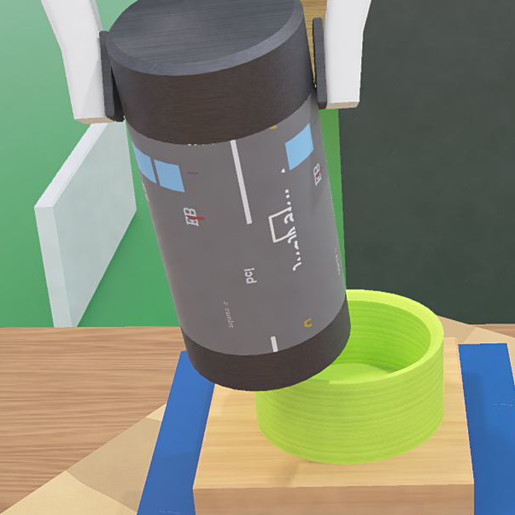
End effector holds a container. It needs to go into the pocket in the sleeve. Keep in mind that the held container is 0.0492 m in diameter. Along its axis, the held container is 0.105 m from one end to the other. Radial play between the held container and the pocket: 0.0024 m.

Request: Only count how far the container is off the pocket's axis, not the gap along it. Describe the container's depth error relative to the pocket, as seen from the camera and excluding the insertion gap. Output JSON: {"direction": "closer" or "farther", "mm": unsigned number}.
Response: {"direction": "closer", "mm": 27}
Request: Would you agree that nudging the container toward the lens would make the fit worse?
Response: Yes
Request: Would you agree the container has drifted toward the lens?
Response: Yes
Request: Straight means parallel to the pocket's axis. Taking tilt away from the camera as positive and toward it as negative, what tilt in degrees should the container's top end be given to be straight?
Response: +12°
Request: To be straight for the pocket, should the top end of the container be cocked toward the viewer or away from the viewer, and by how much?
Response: Away from the viewer, 12°
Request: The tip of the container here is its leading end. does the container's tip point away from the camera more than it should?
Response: yes
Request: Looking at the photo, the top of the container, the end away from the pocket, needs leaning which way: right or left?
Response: right
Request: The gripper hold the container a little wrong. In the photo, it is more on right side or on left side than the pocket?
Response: Left side
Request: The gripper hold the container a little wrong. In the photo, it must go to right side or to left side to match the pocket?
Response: Right side
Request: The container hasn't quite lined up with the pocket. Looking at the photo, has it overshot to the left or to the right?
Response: It has overshot to the left.
